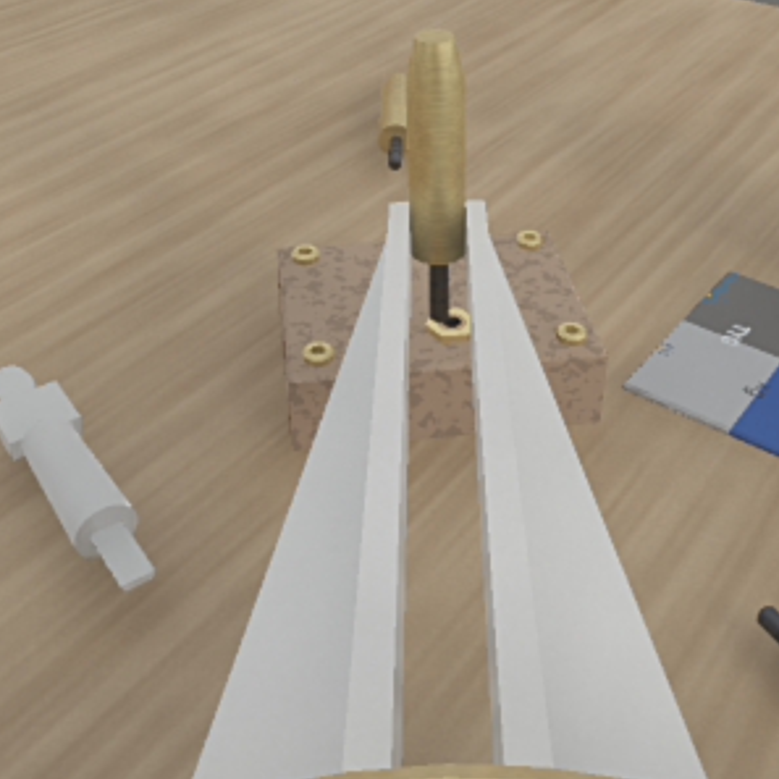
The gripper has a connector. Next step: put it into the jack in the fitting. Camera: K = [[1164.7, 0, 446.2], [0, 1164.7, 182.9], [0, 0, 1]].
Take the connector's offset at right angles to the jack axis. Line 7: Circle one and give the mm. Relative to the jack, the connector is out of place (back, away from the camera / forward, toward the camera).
Forward, toward the camera, 10 mm
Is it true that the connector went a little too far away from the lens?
No
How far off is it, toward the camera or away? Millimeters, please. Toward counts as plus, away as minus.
+10 mm
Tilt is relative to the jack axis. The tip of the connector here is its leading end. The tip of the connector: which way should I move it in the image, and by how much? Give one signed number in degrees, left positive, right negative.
3°
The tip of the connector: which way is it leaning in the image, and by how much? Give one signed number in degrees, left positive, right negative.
-3°
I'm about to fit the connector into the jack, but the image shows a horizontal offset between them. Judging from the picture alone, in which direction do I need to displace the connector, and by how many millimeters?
Right, 2 mm.
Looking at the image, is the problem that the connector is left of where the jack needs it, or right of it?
It's left of it.
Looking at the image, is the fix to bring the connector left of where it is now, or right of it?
The fix is to bring it right.
